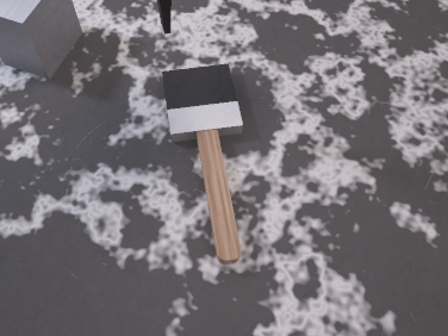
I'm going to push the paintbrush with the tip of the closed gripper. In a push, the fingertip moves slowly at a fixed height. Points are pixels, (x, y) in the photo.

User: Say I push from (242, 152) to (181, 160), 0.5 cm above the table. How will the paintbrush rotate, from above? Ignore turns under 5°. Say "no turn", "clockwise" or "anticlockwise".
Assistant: clockwise
